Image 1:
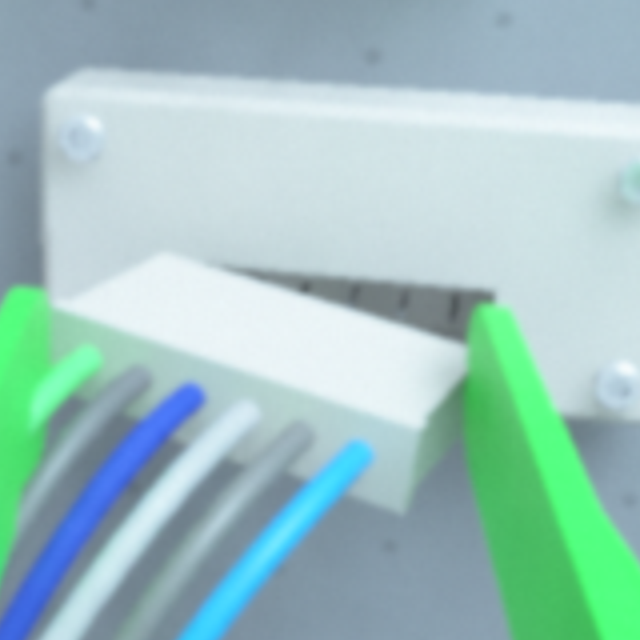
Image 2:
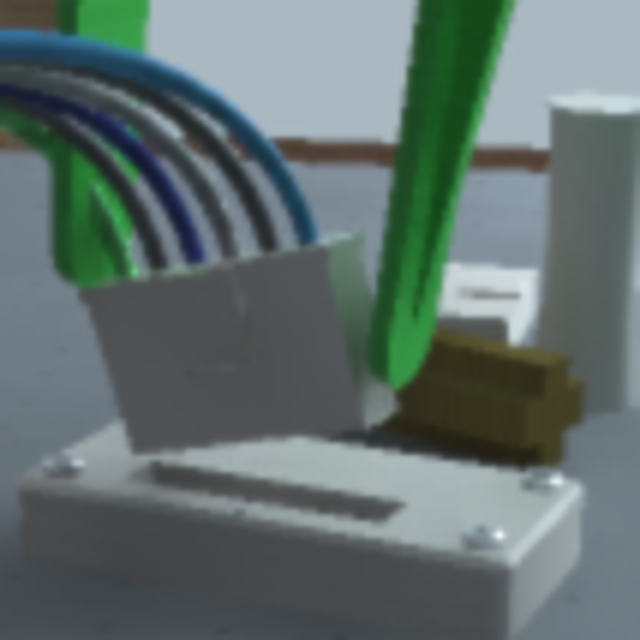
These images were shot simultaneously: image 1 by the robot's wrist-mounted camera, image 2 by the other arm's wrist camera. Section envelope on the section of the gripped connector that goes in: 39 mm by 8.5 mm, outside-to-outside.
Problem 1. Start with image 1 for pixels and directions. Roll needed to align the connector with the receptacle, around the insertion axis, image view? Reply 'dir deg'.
ccw 7
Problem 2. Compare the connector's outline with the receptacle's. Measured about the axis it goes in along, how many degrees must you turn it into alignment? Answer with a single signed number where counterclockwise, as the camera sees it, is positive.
+7 degrees
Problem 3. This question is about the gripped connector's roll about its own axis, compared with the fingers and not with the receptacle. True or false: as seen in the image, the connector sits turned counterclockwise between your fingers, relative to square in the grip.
False
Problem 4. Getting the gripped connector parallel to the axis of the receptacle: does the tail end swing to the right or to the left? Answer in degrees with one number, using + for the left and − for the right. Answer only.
-15
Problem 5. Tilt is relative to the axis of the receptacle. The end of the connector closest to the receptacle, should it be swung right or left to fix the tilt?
It should be swung left.
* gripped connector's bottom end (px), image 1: (312,335)
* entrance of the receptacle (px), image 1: (322,311)
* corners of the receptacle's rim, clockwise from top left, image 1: (157,260), (497,290), (490,363), (156,331)
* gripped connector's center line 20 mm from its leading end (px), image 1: (233,394)
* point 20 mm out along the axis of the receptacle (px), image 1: (297,376)
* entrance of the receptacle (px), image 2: (263,491)
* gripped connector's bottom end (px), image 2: (262,434)
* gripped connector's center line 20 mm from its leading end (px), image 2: (221,284)
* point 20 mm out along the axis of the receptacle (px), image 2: (259,345)
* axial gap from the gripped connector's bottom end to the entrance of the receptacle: 8.0 mm
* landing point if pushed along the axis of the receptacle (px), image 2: (263,491)
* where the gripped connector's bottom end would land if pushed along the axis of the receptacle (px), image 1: (322,311)
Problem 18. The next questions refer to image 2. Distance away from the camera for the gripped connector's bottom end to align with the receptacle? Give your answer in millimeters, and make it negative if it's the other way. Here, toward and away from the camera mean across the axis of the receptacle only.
0.0
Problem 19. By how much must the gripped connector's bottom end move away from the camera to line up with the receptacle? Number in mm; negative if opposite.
0.0
